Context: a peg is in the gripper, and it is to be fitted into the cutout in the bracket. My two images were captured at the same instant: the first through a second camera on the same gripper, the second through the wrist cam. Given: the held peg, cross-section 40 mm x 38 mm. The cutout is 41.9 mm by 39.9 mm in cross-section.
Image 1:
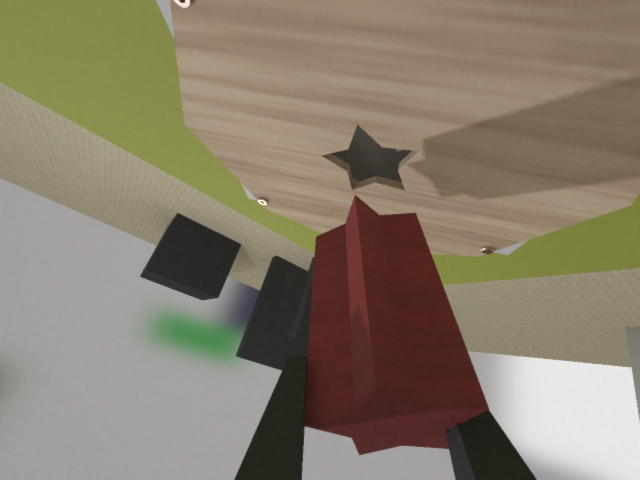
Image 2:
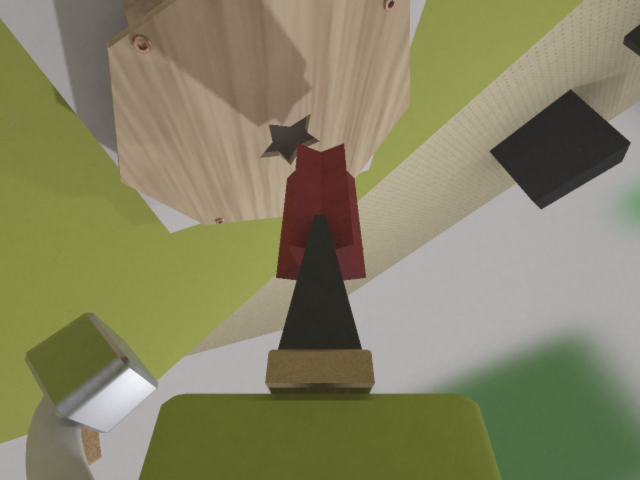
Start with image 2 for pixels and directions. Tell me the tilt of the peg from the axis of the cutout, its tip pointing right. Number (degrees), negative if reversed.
18
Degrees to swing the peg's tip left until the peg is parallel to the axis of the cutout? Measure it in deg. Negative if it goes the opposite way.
18
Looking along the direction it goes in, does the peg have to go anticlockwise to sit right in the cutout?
No
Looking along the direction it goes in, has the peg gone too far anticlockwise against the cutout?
Yes
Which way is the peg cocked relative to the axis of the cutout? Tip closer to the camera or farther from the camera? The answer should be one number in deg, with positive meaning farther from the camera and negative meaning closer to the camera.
23
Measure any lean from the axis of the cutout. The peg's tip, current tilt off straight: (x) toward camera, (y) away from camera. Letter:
y
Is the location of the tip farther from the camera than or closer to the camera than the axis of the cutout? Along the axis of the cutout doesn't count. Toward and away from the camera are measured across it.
closer
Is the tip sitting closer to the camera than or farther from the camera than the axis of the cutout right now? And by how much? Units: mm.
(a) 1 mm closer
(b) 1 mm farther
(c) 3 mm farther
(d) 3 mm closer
d
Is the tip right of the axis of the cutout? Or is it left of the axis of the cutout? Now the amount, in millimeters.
8 mm right
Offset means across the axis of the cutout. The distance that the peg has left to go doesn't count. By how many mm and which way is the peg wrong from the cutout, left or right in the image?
8 mm right
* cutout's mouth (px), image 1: [369, 164]
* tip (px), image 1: [367, 237]
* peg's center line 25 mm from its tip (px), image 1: [374, 283]
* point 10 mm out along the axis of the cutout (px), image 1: [364, 183]
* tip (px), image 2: [320, 169]
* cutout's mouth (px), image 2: [290, 141]
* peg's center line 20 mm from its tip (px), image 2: [320, 192]
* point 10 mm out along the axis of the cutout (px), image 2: [296, 153]
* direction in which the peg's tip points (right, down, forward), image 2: [0.00, -0.77, 0.64]
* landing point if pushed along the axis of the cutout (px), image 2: [300, 131]
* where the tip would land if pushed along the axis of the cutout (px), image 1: [381, 176]
